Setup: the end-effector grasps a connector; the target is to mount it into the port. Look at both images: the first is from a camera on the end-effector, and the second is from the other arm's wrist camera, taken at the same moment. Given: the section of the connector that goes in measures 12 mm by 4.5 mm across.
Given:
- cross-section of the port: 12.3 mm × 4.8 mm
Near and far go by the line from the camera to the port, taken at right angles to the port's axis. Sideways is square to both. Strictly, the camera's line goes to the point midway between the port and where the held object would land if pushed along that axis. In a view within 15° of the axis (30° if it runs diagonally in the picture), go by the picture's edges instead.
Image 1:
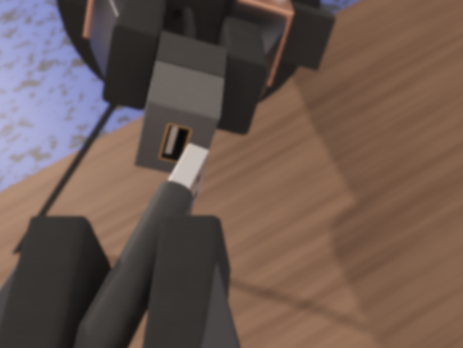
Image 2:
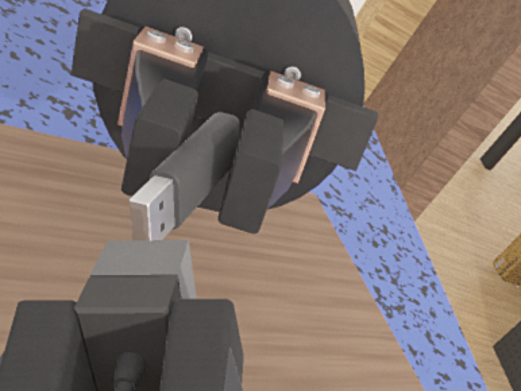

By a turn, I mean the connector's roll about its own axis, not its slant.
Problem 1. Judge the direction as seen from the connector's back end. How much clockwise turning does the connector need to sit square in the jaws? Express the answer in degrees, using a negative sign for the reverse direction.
-15
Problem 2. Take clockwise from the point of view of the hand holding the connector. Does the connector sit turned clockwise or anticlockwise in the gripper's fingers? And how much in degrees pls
15° clockwise
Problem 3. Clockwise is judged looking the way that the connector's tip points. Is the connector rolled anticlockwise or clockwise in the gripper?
clockwise
